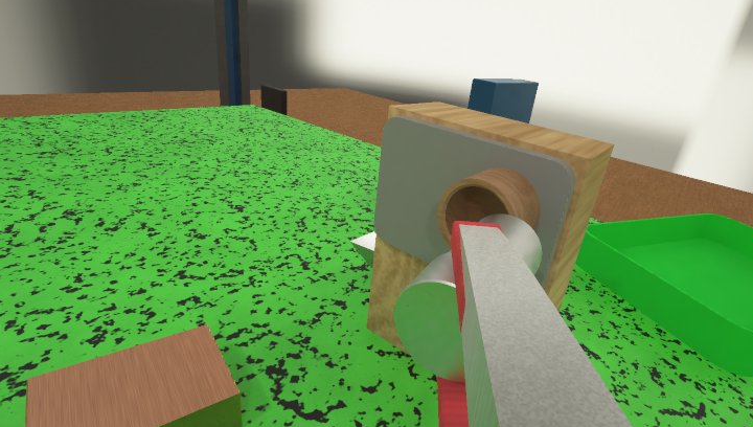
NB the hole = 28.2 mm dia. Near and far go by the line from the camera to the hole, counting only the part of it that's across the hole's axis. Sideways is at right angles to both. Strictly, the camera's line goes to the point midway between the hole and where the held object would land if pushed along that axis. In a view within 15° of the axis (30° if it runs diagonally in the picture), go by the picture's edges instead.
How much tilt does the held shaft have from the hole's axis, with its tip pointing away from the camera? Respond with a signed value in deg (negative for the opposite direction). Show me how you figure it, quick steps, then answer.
Tip at (505, 246)
50 mm back along its center line: (452, 321)
If it were straight, that would be at (431, 305)
The difference has a component of 7.5 px towards the camera
At about 2.68 px/mm, that's 7.5 / 2.68 = 2.8 mm
Its tail end leans asin(2.8 / 50) = 3° that way, so its tip points away from the camera
Answer: 3
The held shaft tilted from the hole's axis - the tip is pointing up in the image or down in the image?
up
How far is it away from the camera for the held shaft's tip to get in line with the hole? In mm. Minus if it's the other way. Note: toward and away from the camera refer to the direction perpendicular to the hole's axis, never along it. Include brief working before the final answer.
Tip at (505, 246), hole at (474, 222)
Gap along the axis ≈ 1.8 mm
Pushed straight in, it lands at (507, 245)
Its miss has a component of 14.1 px towards the camera
Scale that way ≈ 2.23 px/mm
Offset = 14.1 / 2.23 = 6.3 mm
Answer: 6.3
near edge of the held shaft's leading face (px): (530, 230)
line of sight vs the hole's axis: 33 deg
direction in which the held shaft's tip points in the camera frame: [0.45, -0.33, 0.83]
